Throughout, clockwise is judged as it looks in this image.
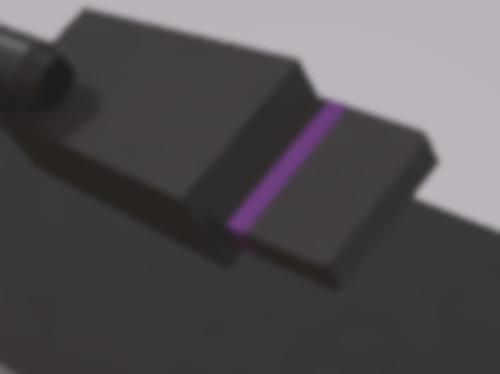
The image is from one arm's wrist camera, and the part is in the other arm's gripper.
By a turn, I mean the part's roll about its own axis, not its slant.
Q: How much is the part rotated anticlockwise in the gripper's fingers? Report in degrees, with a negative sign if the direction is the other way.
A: -22
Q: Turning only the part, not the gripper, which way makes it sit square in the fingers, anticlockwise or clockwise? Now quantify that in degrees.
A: 22° anticlockwise
